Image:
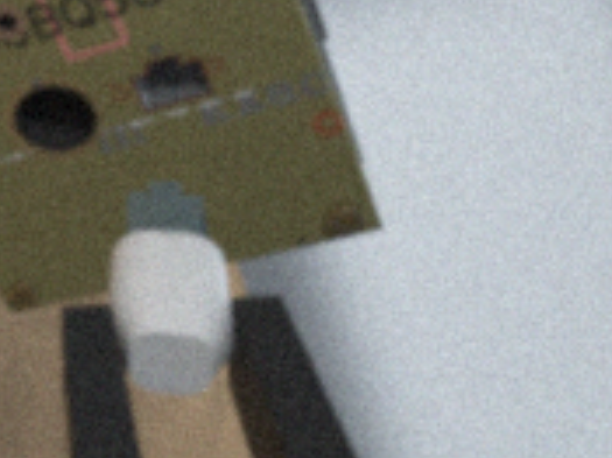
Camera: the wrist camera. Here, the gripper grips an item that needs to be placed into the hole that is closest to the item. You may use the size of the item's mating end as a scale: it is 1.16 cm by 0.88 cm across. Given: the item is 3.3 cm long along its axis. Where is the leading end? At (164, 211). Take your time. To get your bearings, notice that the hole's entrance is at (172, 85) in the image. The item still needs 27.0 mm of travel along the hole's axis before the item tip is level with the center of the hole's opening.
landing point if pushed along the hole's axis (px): (156, 105)
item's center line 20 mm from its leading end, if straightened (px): (171, 311)

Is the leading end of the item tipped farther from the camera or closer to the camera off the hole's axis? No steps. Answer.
farther

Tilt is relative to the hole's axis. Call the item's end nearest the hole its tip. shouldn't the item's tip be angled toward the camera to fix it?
yes

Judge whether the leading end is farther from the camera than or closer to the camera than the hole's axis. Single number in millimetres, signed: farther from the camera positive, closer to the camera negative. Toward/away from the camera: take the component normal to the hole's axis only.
+4.3

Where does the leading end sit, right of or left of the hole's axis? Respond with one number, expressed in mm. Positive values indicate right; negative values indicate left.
-3.0

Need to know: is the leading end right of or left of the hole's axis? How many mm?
3.0 mm left

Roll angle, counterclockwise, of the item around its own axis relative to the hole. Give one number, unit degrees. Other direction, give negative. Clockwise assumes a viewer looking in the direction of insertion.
-21

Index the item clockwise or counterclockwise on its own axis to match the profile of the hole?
counterclockwise
